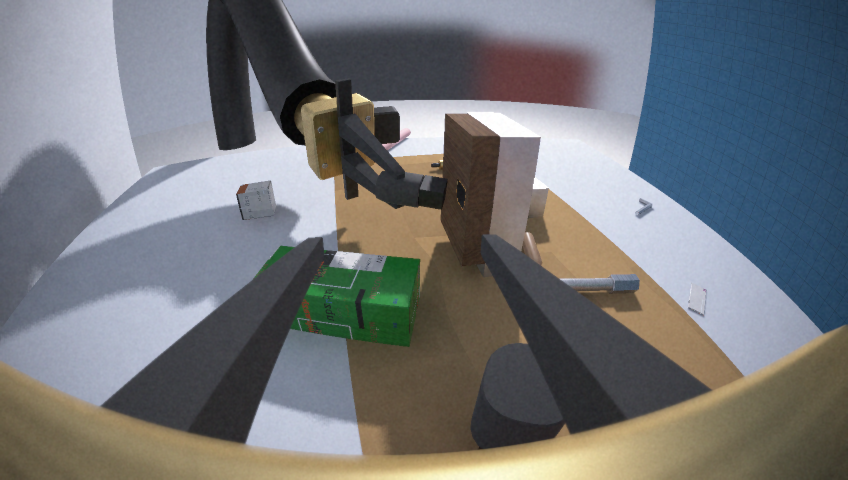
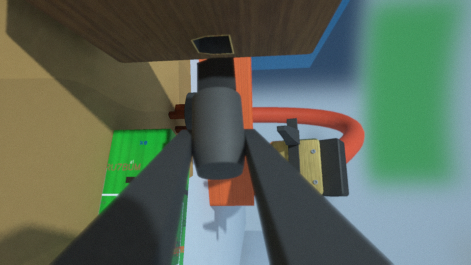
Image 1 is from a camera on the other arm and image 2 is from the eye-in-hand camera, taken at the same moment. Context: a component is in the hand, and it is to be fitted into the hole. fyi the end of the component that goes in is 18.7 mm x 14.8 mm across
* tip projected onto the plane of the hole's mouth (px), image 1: (461, 194)
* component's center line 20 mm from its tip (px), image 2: (217, 112)
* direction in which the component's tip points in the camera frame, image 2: [-0.07, -0.90, 0.44]
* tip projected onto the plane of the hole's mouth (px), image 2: (215, 46)
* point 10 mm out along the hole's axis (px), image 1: (446, 195)
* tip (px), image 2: (215, 72)
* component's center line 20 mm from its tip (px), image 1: (414, 190)
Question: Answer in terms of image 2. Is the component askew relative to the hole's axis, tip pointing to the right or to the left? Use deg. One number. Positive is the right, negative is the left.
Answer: -1
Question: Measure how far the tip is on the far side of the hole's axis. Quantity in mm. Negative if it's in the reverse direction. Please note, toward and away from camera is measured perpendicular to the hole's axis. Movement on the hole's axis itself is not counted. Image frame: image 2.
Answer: 0.7
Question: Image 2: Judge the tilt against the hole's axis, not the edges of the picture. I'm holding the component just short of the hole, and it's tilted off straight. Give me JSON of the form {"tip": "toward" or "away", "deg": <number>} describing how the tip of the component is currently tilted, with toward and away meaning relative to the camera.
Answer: {"tip": "away", "deg": 22}
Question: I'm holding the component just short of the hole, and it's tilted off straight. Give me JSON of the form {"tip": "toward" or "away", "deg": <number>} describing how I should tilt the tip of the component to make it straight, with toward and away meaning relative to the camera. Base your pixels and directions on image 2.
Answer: {"tip": "toward", "deg": 22}
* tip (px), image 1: (444, 195)
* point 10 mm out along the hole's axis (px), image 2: (213, 68)
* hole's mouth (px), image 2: (213, 45)
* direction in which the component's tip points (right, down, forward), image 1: [0.98, 0.18, -0.11]
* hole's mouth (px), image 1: (460, 194)
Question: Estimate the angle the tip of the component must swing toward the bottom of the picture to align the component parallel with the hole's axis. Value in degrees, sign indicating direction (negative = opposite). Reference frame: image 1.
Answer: -13
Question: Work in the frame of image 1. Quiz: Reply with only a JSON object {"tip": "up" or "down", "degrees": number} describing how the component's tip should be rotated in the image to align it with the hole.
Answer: {"tip": "up", "degrees": 13}
